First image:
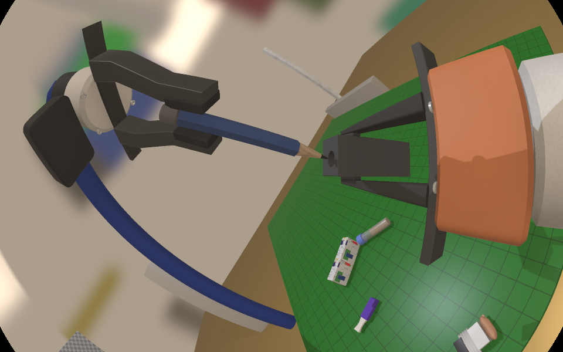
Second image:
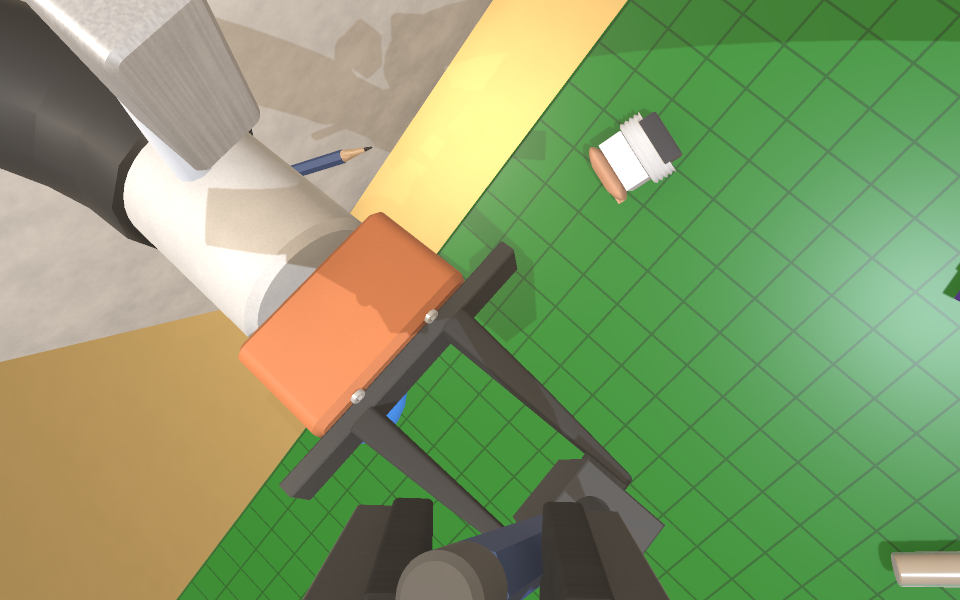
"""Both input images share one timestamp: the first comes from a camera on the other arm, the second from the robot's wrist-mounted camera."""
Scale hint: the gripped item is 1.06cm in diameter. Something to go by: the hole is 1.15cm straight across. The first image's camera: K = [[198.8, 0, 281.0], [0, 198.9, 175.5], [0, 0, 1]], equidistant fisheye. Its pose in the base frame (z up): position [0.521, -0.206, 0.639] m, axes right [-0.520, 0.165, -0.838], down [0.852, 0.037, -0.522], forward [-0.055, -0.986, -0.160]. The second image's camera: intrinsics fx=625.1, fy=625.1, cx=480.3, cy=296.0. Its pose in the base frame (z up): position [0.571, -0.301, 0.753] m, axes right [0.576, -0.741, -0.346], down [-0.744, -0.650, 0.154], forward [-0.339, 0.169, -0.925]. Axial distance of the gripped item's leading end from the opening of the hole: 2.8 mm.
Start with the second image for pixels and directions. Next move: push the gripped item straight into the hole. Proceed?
Not yet. Tilt the gripped item's tail end 19° right, pivoting on its leading end. Then push it straight in.
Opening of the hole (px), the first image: (331, 159)
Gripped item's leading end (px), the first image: (327, 158)
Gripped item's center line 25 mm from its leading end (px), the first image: (296, 148)
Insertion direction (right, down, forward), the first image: [0.99, 0.00, 0.16]
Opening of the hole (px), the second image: (590, 518)
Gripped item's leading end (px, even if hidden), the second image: (592, 520)
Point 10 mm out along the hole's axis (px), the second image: (597, 521)
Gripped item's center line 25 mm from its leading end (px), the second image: (575, 529)
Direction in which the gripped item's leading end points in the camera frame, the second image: [0.32, 0.24, 0.92]
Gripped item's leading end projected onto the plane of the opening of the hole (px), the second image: (590, 519)
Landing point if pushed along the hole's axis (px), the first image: (331, 158)
